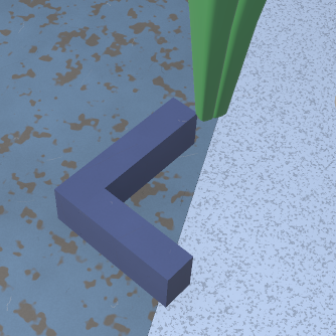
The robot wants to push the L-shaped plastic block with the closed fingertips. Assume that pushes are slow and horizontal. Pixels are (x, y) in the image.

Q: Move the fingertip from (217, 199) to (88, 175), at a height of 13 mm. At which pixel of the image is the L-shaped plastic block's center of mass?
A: (131, 195)

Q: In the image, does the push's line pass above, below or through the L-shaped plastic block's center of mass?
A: Above it

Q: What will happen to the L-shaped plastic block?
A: It slides, and turns counterclockwise by about 15° (seen from above).
